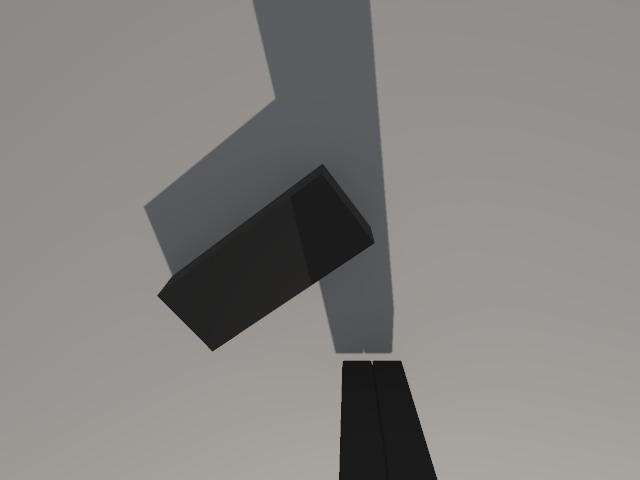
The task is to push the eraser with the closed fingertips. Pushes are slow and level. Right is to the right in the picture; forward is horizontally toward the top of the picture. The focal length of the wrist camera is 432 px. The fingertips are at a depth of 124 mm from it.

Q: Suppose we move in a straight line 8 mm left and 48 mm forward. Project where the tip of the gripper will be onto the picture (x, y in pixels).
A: (345, 222)

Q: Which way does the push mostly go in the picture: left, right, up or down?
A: up

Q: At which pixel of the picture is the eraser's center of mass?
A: (265, 260)

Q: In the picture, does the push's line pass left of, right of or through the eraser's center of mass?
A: Right of it

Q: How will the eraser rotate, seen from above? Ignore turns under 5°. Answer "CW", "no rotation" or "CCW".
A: CCW

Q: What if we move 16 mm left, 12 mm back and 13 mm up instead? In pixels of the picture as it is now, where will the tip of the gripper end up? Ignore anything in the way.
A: (314, 450)

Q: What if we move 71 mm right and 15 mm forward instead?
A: (637, 343)

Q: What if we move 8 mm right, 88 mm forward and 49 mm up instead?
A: (523, 21)

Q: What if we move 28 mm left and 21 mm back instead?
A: (275, 437)

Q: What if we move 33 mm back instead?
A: (366, 468)
